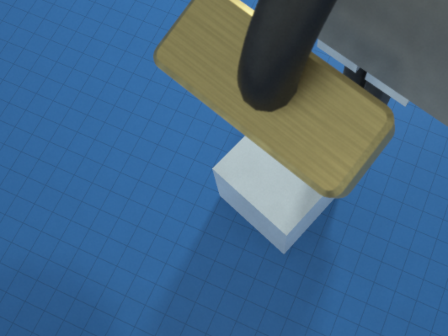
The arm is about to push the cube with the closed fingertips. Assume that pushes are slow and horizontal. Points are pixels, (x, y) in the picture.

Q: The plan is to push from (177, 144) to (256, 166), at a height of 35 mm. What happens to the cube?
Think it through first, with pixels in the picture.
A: In the picture, it goes mostly right.
The center of mass is at (281, 180). Projected to the push's height, it's at (282, 174).
The push's line passes through the center of mass.
Pushing right, through the center of mass, slides it with almost no turn.
Answer: It slides along with almost no turn.
